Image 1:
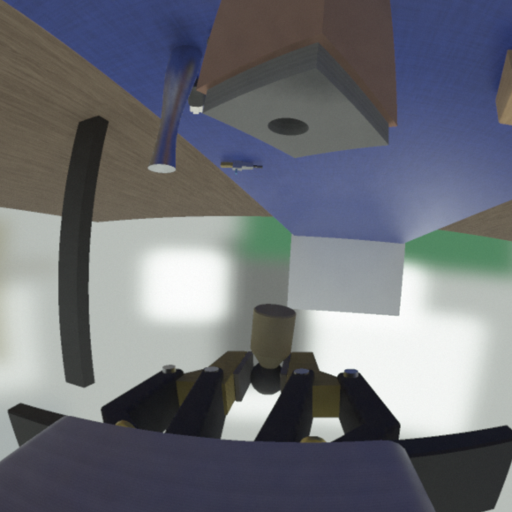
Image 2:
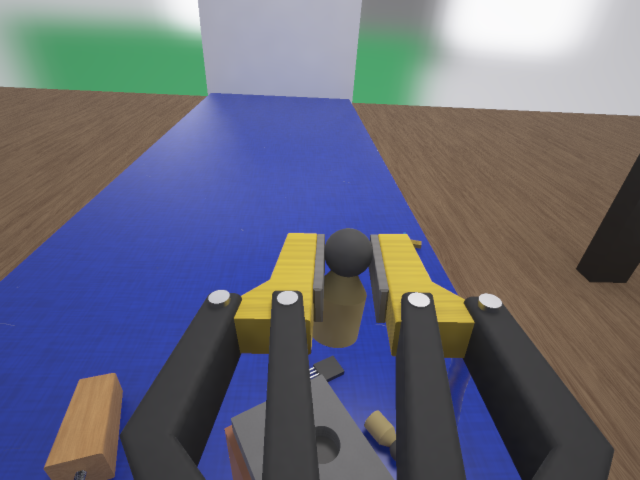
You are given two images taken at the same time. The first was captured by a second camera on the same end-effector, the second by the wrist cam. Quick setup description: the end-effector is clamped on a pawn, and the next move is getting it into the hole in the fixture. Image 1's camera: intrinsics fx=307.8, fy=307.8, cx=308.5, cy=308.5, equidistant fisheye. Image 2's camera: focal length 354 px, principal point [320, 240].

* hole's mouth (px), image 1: [288, 127]
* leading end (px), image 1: [275, 309]
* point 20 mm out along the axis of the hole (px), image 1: [284, 173]
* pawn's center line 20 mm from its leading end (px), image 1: [269, 359]
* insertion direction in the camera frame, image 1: [0.06, -0.99, -0.12]
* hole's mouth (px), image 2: [321, 444]
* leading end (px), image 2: [333, 332]
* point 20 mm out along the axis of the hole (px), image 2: [324, 417]
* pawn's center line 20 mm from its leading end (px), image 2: [343, 278]
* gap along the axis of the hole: 71 mm
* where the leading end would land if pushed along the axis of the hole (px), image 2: [321, 449]
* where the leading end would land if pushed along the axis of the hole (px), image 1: [288, 124]
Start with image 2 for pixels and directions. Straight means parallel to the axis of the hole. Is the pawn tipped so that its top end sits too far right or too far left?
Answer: right
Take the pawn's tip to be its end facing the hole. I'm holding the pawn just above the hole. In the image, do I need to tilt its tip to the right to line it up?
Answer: Yes
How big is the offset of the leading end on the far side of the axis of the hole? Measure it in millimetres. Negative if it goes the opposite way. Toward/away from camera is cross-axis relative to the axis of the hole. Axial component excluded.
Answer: -2
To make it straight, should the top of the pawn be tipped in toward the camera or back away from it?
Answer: It should be tipped 10 degrees in toward the camera.
